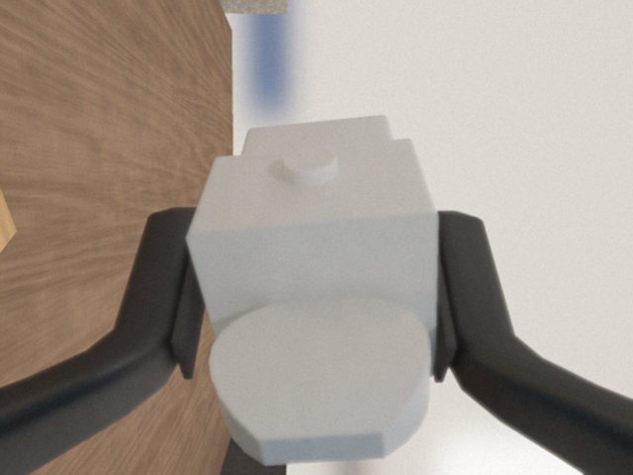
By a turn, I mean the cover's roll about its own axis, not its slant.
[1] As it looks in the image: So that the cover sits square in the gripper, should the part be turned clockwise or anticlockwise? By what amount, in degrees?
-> 7 deg clockwise
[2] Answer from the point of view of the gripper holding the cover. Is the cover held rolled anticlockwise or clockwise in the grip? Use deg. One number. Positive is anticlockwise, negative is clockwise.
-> 7
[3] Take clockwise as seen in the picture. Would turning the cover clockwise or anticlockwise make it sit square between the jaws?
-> clockwise
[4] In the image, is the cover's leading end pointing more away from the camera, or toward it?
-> away
